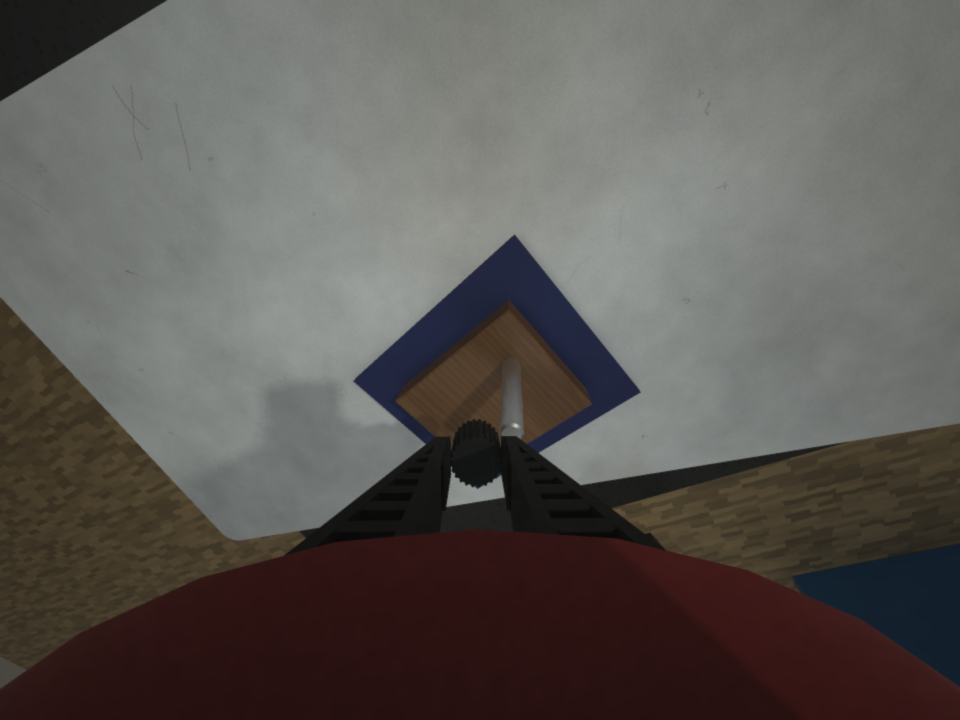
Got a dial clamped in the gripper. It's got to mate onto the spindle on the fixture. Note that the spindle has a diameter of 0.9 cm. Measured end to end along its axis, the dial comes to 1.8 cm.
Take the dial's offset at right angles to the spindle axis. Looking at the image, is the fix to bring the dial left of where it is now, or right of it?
The fix is to bring it right.

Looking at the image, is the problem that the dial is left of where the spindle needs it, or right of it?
It's left of it.

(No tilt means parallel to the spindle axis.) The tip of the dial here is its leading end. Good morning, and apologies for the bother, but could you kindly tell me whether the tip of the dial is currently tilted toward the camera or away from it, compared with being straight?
Away

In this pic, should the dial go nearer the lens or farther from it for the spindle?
Nearer

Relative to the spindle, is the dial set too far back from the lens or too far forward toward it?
Too far back from the lens, 2 mm.

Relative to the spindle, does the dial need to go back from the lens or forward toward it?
Forward toward the lens, 2 mm.

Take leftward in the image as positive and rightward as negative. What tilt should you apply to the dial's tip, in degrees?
-4.5°
